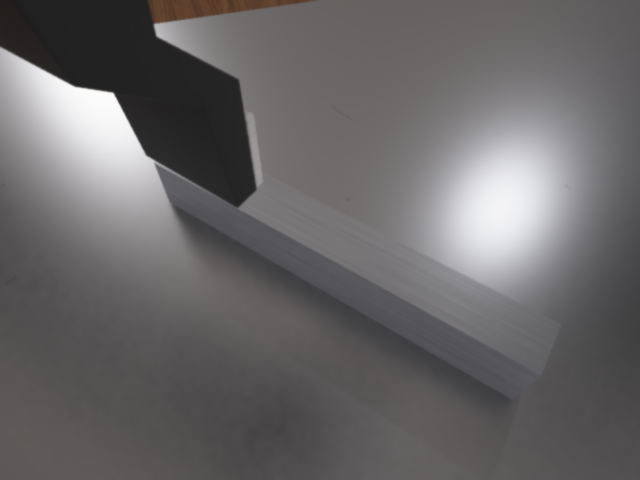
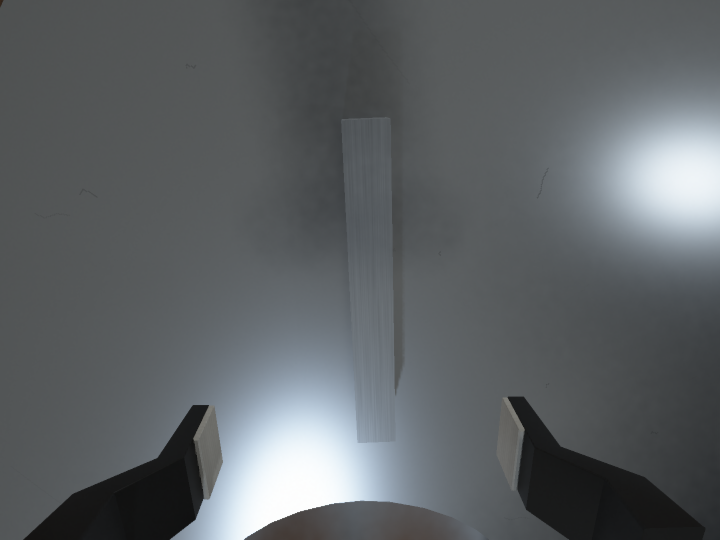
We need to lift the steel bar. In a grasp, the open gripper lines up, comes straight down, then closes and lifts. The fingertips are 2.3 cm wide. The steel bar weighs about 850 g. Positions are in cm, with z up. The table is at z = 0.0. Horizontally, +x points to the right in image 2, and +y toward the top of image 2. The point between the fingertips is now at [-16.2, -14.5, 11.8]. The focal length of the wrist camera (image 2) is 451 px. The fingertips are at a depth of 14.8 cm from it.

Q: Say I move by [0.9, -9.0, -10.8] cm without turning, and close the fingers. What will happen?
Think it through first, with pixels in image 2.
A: Open fingertips: [297, 433] and [444, 429]
Their height above the table: 1.0 cm
Way in: clear.
The fingers overlap it by 1.8 cm from their tips.
Width at the pads: 2.2 cm
Once gripped, the pads press on it head-on.
Weight: about 850 g
Center of mass: [370, 291], 8.8 cm horizontally from the middle of where it's gripped
That's more twist than the pads can resist.
Answer: It swings in the fingers, since they grip too far from its center of mass.
